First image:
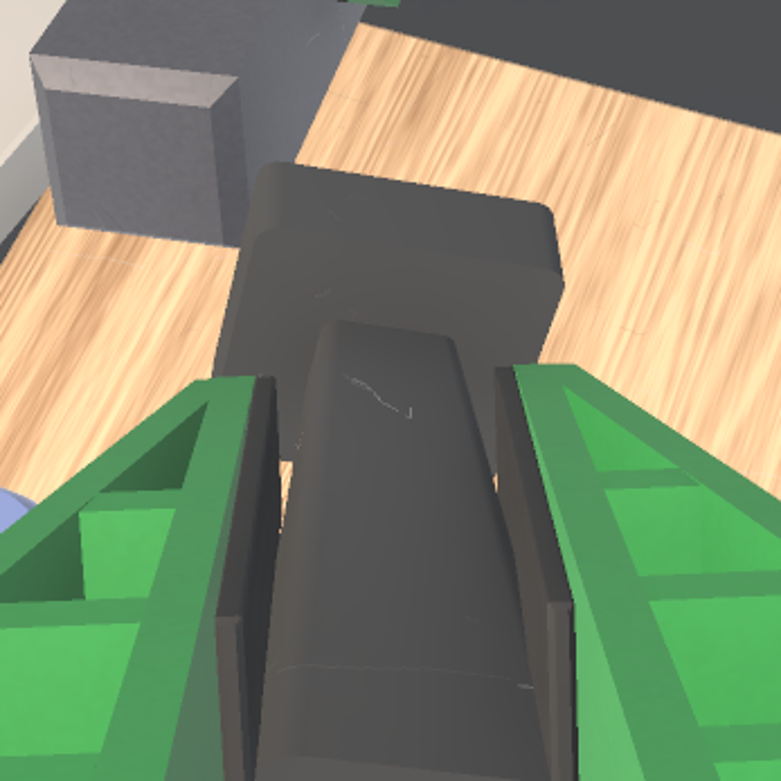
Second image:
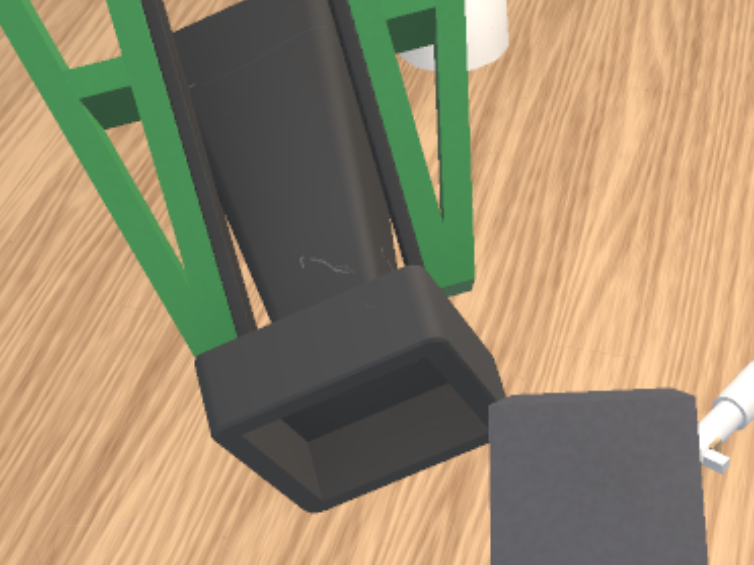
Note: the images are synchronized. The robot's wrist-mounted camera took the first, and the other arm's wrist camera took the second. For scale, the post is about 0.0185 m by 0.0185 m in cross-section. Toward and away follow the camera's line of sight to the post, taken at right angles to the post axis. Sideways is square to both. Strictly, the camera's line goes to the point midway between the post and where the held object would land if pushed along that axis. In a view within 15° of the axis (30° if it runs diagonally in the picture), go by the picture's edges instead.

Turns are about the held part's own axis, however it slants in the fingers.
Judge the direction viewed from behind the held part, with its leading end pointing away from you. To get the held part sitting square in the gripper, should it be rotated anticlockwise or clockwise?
anticlockwise

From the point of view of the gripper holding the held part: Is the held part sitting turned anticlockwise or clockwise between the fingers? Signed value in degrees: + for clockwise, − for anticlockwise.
14
